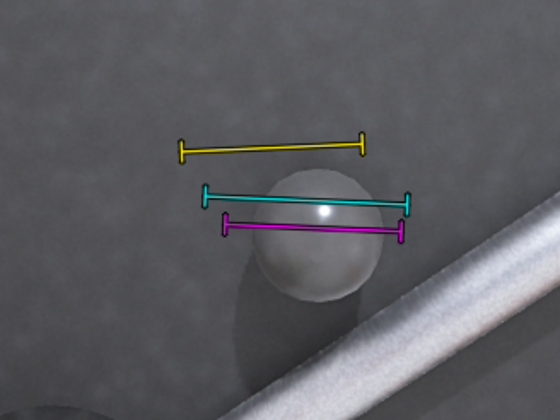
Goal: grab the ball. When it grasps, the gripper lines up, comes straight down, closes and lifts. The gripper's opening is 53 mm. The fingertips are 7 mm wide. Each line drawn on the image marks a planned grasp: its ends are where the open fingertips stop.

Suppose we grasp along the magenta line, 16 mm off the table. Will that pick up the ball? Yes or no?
Yes
